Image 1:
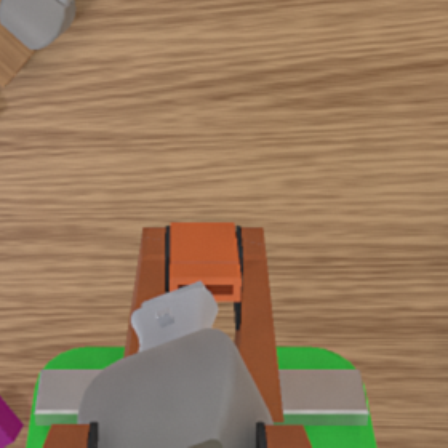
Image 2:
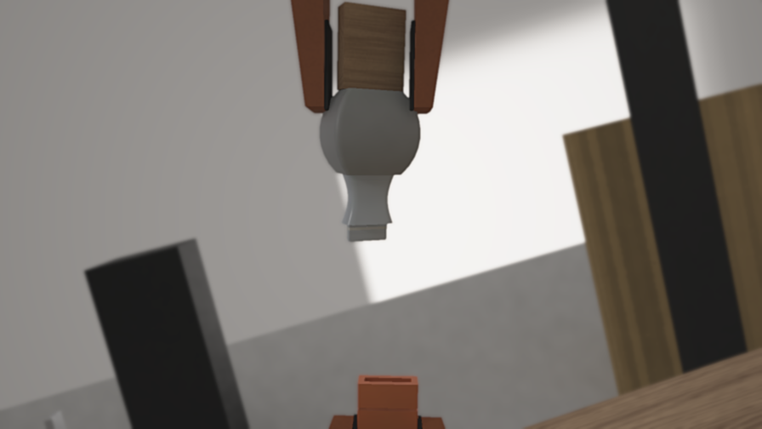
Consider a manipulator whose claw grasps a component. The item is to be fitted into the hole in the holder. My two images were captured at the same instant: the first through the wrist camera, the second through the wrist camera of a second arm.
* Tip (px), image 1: (174, 296)
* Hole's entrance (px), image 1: (205, 290)
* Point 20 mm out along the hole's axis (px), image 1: (208, 343)
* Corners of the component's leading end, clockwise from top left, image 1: (142, 302), (200, 280), (205, 290), (147, 311)
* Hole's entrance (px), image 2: (388, 379)
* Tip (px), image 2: (366, 240)
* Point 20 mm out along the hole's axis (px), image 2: (389, 305)
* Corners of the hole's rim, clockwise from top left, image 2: (364, 377), (411, 378), (411, 382), (364, 381)
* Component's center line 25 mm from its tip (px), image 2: (368, 156)
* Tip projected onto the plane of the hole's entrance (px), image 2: (365, 353)
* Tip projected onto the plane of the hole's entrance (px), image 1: (174, 208)
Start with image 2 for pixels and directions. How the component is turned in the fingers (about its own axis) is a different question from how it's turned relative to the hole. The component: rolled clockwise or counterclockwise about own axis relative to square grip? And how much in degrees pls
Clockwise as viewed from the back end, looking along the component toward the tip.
24 deg counterclockwise
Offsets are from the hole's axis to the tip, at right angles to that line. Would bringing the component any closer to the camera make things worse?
No
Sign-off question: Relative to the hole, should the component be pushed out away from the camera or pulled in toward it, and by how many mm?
In toward the camera, 20.2 mm
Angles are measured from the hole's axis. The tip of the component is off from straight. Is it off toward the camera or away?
away
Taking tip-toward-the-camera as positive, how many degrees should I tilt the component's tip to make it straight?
4 degrees
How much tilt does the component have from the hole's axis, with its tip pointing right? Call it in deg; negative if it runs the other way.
-1
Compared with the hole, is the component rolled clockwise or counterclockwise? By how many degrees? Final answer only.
24 deg counterclockwise
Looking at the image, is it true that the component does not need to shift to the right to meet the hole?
No
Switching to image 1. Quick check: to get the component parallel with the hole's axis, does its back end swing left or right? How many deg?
1 deg left
